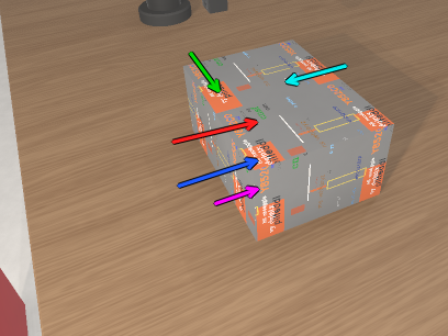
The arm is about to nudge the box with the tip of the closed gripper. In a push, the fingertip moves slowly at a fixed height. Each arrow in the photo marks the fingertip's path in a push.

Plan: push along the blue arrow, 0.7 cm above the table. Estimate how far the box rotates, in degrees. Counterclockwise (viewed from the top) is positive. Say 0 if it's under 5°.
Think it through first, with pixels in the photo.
The push goes from (179, 185) to (256, 160).
In the photo, it goes mostly right.
The center of mass is at (276, 127). Projected to the push's height, it's at (277, 154).
The push's line passes through the center of mass.
Pushing right, through the center of mass, slides it with almost no turn.
Answer: 0
